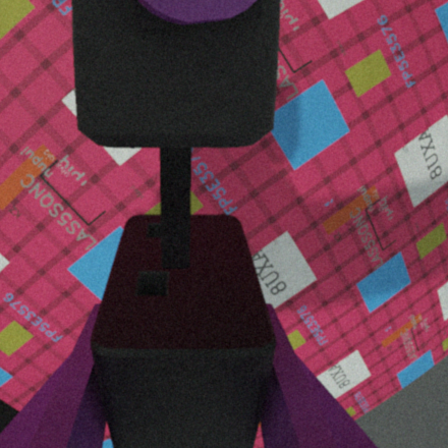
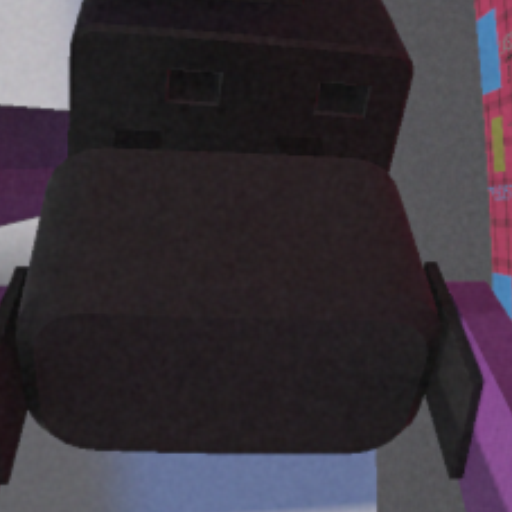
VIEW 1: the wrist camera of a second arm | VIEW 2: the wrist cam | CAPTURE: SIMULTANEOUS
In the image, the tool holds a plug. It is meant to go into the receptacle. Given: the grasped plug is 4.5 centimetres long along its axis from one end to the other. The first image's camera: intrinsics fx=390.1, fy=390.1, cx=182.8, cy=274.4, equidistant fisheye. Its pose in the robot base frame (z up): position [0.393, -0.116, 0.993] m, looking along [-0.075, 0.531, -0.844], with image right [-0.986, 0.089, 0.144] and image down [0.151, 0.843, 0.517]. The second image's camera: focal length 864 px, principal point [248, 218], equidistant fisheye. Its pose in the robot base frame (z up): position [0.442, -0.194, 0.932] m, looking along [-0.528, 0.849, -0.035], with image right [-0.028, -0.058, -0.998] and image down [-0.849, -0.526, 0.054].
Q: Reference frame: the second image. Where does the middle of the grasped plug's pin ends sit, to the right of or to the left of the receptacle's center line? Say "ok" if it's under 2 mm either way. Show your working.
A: Tip at [217, 143], receptacle at [268, 93]
Gap along the axis ≈ 8.9 mm
Pushed straight in, it lands at [216, 112]
Its miss has a component of 54.2 px to the left
Scale that way ≈ 6.83 px/mm
Offset = 54.2 / 6.83 = 7.9 mm
So: Left

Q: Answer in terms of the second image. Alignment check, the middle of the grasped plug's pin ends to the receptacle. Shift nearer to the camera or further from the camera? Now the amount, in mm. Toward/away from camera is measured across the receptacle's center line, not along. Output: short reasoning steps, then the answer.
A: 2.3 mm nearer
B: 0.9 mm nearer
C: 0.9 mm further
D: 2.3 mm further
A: The second image: tip at [217, 143], receptacle at [268, 93]
The first image: tip at [173, 228], receptacle at [156, 253]
Let g be the gap along the axis, d the offset away from the second image's camera, and s the offset to the right in the second image
s ≈ -7.9 mm
In the second image it looks 5.8 mm out along the axis: 0.48 g + 0.87 d + 0.06 s = 5.8
In the first image it looks 4.2 mm out along the axis: 0.88 g + 0.06 d + 0.47 s = 4.2
Solving: g = 8.8 mm, d = 2.3 mm
So: A

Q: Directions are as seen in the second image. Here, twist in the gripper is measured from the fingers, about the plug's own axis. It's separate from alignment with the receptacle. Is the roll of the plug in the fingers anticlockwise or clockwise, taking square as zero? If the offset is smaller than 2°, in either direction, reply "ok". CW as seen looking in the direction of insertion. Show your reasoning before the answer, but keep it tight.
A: Across its tip, its midline runs from [115, 140] to [318, 148]
Square in the fingers, that would run from [116, 146] to [319, 141]
So it's rolled about 4° clockwise
So: Clockwise
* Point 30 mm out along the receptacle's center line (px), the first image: [151, 102]
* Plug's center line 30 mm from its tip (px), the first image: [174, 51]
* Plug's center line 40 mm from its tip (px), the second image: [227, 354]
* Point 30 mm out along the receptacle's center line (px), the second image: [288, 216]
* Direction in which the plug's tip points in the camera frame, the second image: [-0.05, -0.61, 0.79]
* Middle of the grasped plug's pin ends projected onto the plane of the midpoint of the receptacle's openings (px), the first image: [174, 271]
